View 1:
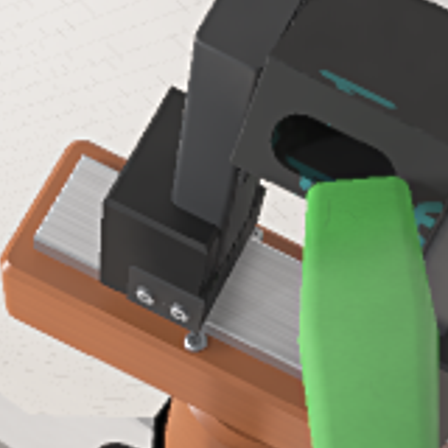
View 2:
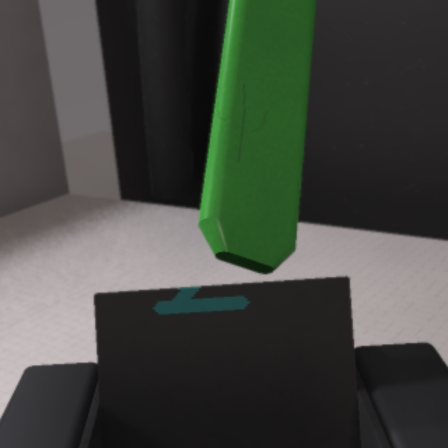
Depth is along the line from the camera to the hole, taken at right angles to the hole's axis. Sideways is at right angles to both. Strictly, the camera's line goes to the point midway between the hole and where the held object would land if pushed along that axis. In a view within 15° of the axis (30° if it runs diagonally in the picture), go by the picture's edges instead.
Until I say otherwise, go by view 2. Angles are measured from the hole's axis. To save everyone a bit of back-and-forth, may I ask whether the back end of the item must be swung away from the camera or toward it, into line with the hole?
Toward

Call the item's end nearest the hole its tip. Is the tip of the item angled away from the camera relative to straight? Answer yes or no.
no

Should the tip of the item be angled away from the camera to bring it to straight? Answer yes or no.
yes

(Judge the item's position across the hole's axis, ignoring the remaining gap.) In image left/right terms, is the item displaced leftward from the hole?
No

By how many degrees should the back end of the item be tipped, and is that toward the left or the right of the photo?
9°, toward the left.
